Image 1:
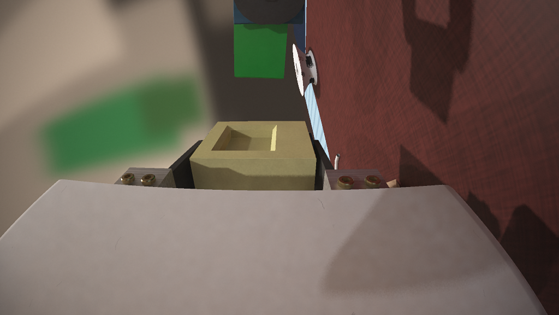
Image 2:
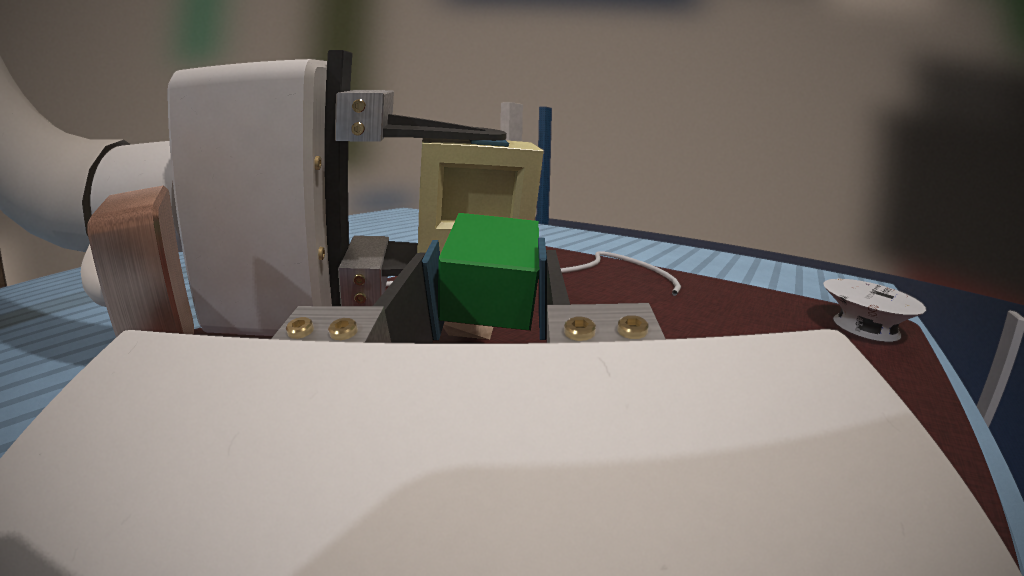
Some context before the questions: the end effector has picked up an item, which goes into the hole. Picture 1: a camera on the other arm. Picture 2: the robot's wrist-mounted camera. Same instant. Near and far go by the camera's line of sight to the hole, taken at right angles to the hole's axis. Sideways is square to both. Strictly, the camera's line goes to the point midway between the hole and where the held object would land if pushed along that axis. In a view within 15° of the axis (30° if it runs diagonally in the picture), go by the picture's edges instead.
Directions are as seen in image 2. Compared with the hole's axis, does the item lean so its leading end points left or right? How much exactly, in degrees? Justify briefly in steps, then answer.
Leading end at [496, 243]
30 mm back along its center line: [487, 290]
If it were straight, that would be at [514, 285]
The difference has a component of 26.8 px left
At about 3.89 px/mm, that's 26.8 / 3.89 = 6.9 mm
Its rear end leans asin(6.9 / 30) = 13° that way, so its leading end points right
Answer: 13° right

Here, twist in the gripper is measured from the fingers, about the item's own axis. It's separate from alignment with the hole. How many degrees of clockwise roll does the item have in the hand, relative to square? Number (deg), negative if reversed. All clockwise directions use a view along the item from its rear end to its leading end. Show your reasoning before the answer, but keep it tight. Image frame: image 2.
Across its leading end, its midline runs from [459, 239] to [532, 247]
Square in the fingers, that would run from [459, 243] to [533, 242]
So it's rolled about 7° clockwise
Answer: 7

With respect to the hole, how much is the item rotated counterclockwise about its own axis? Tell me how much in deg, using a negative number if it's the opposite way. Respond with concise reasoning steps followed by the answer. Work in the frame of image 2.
Across its leading end, its midline runs from [459, 239] to [532, 247]
Matched to the hole, that would run from [459, 238] to [532, 247]
So it's rolled about 1° counterclockwise
Answer: 1

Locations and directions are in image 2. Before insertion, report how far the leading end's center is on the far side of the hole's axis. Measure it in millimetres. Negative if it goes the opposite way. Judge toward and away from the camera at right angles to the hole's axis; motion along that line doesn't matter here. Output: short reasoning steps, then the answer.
Image 2: leading end at [496, 243], hole at [479, 197]
Image 1: leading end at [261, 68], hole at [247, 136]
Let g be the gap along the axis, d the offset away from image 2's camera, and s the offset to the right in image 2
s ≈ -1.0 mm
In image 2 it looks 15.2 mm out along the axis: 0.29 g + 0.96 d + 0.01 s = 15.2
In image 1 it looks 28.0 mm out along the axis: 0.94 g + 0.11 d + 0.33 s = 28.0
Solving: g = 29.3 mm, d = 7.0 mm
Answer: 7.0

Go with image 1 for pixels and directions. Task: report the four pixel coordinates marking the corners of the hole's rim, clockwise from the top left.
[230, 126], [272, 126], [270, 148], [217, 148]

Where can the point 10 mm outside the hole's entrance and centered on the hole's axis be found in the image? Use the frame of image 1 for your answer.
[246, 114]

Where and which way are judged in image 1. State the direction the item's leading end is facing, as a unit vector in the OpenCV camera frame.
[-0.06, 0.79, 0.61]

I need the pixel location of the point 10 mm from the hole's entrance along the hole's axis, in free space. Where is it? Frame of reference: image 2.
[483, 205]

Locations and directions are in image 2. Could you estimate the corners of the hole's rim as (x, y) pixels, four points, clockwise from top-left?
[444, 168], [518, 172], [512, 226], [441, 223]

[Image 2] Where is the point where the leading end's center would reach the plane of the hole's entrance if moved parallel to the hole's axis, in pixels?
[484, 215]

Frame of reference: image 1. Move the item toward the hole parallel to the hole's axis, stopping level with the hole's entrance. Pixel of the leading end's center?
[262, 134]
